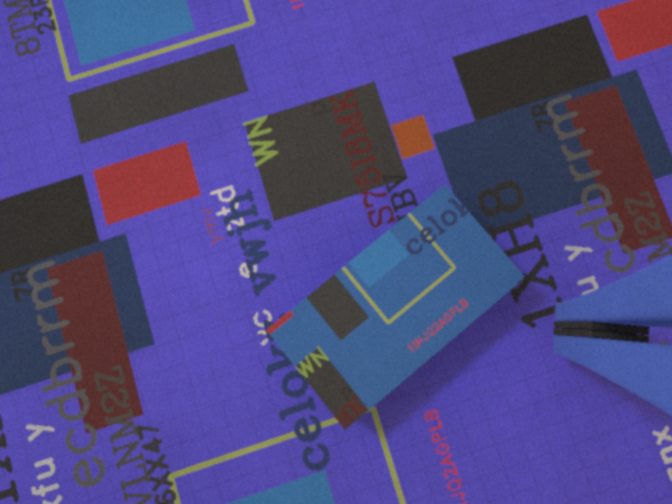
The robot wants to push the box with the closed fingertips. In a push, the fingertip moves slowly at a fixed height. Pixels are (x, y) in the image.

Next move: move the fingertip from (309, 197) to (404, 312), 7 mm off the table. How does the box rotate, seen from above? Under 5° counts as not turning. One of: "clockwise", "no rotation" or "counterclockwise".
no rotation
